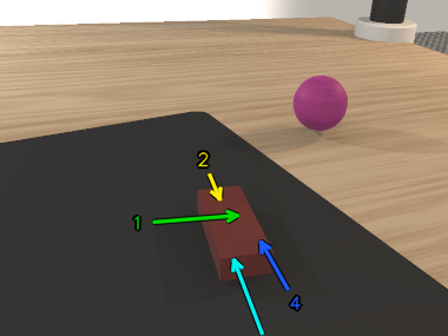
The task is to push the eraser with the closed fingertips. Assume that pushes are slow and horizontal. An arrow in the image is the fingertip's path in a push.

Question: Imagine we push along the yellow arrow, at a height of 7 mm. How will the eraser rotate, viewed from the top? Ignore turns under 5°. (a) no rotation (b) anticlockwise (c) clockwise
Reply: a

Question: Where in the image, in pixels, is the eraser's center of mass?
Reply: (231, 228)

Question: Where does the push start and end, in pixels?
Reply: From (209, 174) to (219, 198)
